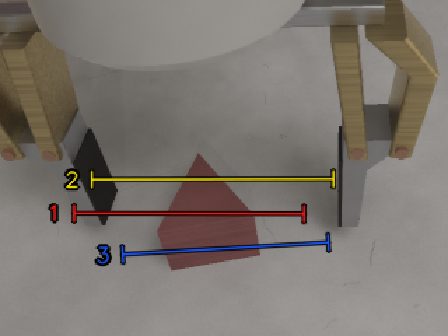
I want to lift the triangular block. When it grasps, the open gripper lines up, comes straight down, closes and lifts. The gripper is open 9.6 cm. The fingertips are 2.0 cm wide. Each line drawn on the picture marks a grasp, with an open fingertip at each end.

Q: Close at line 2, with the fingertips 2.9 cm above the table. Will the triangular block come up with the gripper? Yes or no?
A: No
